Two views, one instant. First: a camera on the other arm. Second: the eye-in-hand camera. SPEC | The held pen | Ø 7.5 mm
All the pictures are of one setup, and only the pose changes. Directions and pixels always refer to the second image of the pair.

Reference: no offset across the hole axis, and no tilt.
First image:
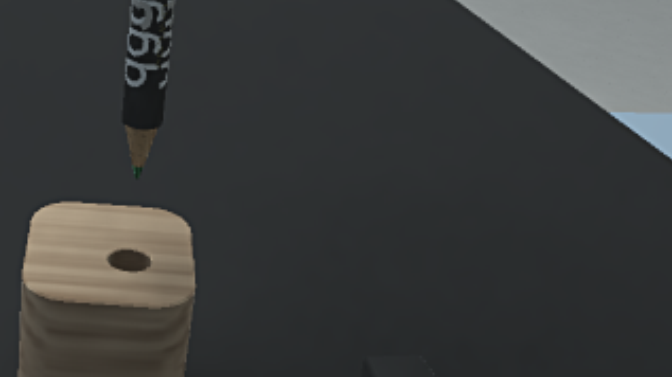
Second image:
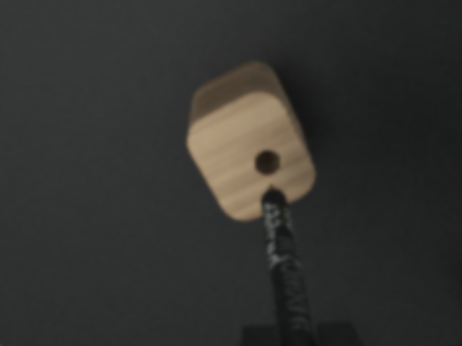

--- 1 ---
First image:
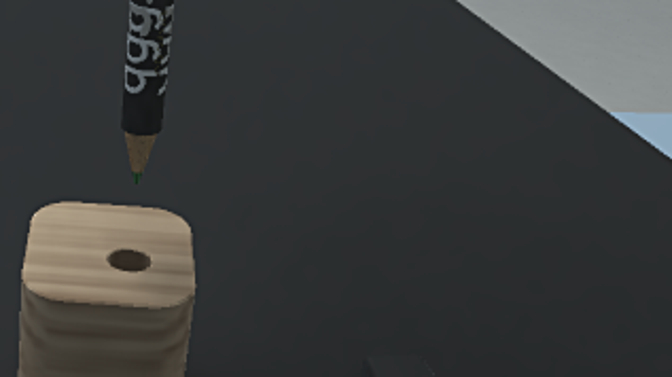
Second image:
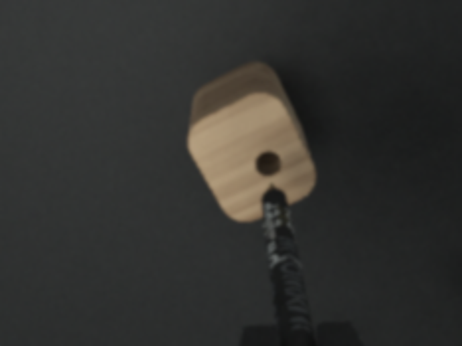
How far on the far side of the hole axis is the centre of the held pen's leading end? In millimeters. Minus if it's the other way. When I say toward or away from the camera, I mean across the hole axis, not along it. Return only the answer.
0
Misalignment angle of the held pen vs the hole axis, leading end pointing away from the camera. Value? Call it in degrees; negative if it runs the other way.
0
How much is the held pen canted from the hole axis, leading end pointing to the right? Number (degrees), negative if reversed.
0
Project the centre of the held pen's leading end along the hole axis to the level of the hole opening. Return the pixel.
(268, 164)
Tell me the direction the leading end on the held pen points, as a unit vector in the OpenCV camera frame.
[-0.03, -0.47, 0.88]
